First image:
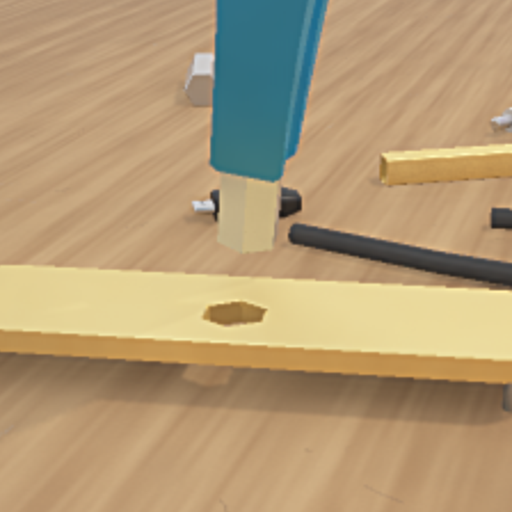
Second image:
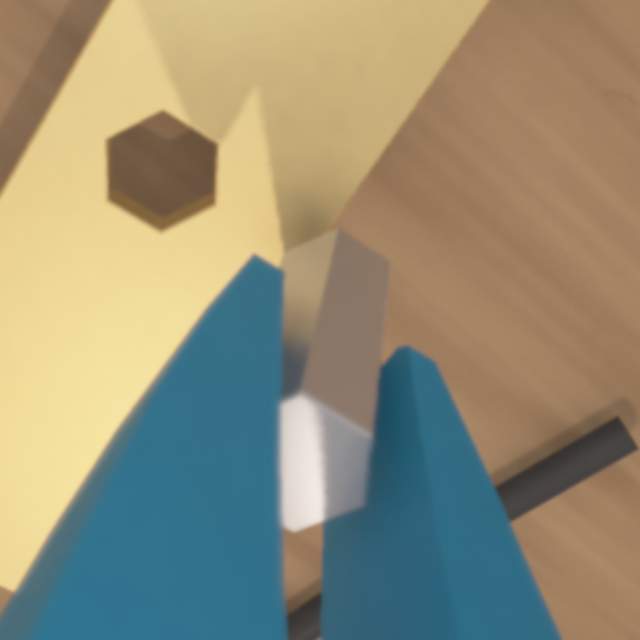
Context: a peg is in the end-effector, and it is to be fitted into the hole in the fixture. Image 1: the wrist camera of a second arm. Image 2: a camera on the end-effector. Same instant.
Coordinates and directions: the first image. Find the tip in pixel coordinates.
(247, 239)
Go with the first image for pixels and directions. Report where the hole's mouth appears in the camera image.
(234, 312)
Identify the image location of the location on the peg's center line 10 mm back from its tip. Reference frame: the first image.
(249, 205)
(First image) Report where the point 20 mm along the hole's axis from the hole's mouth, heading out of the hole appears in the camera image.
(231, 236)
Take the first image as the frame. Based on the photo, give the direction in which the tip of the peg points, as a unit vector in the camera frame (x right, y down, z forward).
[-0.09, 0.79, 0.60]
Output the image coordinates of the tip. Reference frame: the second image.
(335, 284)
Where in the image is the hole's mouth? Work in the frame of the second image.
(162, 173)
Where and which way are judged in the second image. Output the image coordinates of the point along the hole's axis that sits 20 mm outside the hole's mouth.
(157, 219)
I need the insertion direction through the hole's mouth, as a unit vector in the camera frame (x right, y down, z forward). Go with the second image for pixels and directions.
[-0.09, -0.45, 0.89]
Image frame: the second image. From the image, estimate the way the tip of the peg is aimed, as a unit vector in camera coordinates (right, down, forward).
[0.11, -0.46, 0.88]
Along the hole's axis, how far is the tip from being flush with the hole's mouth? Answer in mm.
9.6 mm
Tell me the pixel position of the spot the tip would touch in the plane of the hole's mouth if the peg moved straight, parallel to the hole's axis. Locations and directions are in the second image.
(328, 259)
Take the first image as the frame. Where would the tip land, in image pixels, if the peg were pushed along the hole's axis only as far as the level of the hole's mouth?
(248, 273)
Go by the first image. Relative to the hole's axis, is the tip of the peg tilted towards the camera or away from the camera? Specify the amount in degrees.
10° away
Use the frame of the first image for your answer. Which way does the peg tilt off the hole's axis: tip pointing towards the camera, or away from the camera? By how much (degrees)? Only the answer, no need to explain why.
10° away
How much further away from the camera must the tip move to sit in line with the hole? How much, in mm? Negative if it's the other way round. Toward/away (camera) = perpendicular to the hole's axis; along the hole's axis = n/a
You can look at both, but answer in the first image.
-26.7
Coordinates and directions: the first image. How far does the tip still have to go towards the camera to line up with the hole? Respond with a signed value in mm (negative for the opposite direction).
26.7
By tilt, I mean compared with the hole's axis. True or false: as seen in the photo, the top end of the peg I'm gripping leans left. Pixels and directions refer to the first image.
False
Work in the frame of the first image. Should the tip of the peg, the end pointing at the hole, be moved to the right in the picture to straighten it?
Yes
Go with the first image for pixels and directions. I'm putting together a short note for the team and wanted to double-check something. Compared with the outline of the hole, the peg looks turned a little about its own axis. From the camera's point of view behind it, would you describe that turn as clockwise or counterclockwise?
Counterclockwise
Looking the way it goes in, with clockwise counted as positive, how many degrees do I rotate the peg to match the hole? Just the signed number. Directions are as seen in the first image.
+2
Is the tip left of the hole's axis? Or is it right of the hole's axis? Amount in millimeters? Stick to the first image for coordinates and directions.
3.9 mm right
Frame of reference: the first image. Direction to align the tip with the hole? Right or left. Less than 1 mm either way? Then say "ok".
left
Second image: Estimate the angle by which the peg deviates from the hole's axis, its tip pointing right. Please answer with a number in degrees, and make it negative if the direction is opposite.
11
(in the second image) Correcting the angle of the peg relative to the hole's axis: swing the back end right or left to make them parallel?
right
